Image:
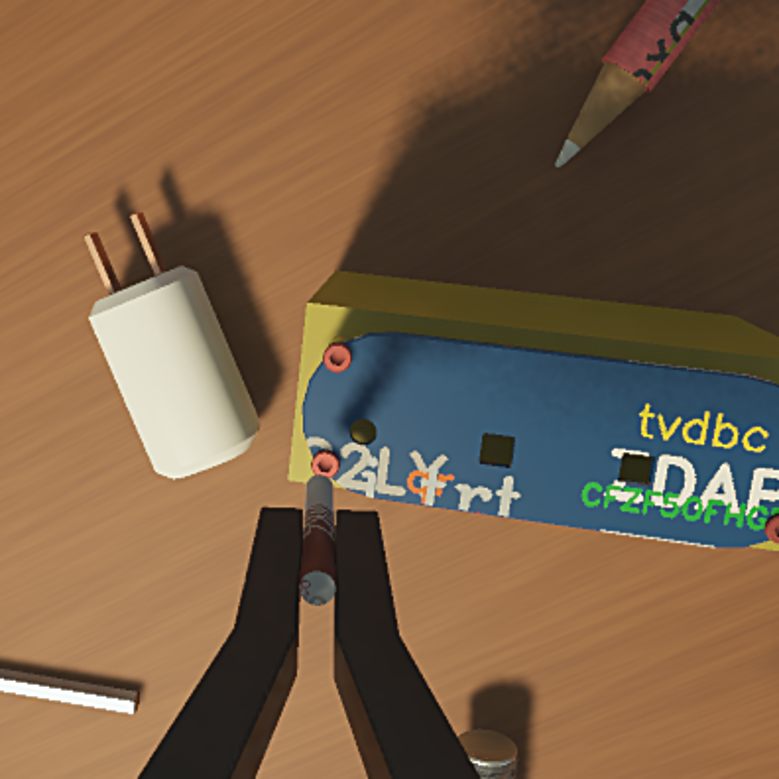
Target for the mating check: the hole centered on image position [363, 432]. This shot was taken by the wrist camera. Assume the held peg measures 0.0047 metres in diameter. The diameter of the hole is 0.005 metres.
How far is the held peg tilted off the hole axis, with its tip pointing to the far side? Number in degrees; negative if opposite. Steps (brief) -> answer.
Tip at (319, 487)
30 mm back along its center line: (318, 551)
If it were straight, that would be at (298, 551)
The difference has a component of 5.8 px to the near side
At about 6.53 px/mm, that's 5.8 / 6.53 = 0.9 mm
Its back end leans asin(0.9 / 30) = 2° that way, so its tip points to the far side
=> 2
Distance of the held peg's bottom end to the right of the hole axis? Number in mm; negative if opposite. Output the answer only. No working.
-4.7
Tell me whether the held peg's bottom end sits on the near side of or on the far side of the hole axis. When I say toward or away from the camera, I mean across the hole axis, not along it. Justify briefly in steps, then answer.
Tip at (319, 487), hole at (363, 432)
Gap along the axis ≈ 11.9 mm
Pushed straight in, it lands at (326, 467)
Its miss has a component of 44.4 px to the far side
Scale that way ≈ 5.26 px/mm
Offset = 44.4 / 5.26 = 8.4 mm
=> Far side
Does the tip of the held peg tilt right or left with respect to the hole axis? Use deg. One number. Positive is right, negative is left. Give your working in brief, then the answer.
Tip at (319, 487)
30 mm back along its center line: (318, 551)
If it were straight, that would be at (298, 551)
The difference has a component of 18.8 px right
At about 7.0 px/mm, that's 18.8 / 7.0 = 2.7 mm
Its back end leans asin(2.7 / 30) = 5° that way, so its tip points left
=> -5
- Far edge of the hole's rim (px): (359, 445)
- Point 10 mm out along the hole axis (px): (359, 447)
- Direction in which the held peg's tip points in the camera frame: [0.07, -0.17, 0.98]
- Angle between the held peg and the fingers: 23°
